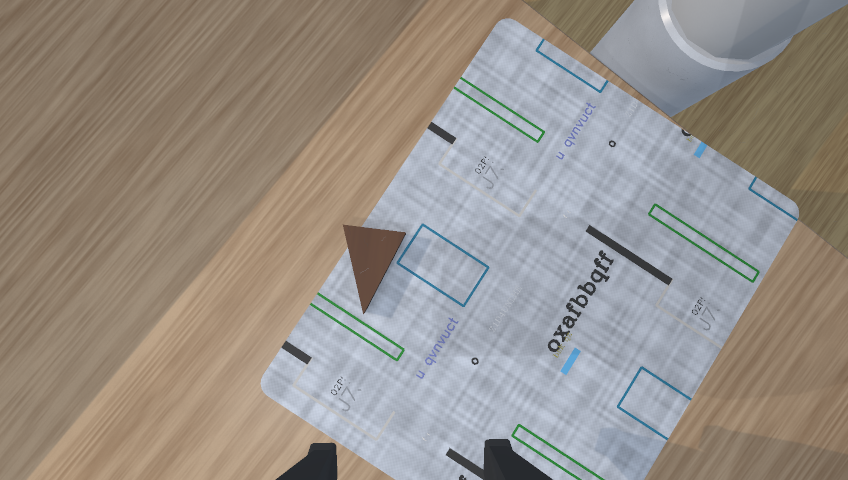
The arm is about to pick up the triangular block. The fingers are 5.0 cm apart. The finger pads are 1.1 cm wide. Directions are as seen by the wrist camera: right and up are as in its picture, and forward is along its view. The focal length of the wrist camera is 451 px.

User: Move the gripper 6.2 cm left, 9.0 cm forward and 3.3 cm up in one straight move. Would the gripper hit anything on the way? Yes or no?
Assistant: No

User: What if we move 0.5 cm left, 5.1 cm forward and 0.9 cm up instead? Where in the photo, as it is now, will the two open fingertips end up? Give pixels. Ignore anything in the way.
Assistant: (348, 386) and (458, 384)
